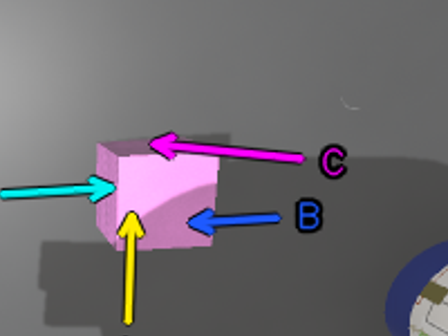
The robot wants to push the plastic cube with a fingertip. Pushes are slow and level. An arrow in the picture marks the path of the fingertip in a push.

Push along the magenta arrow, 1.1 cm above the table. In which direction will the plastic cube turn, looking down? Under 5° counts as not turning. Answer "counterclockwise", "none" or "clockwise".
counterclockwise
